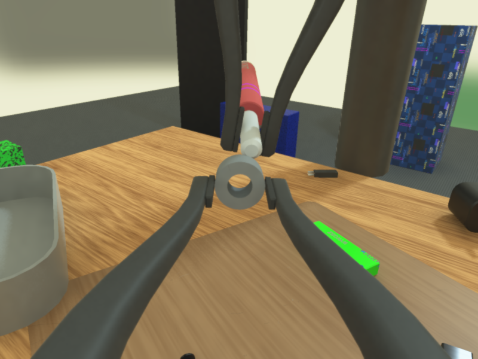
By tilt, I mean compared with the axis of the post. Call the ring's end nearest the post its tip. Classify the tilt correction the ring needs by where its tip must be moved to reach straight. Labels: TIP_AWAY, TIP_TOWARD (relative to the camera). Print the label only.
TIP_TOWARD

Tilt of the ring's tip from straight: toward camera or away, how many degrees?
Away, 10.5°

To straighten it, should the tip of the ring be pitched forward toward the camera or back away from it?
The tip should be pitched forward toward the camera.

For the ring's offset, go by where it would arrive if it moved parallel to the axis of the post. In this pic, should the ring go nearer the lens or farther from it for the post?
Nearer

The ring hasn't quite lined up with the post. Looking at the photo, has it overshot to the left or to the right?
It has overshot to the left.
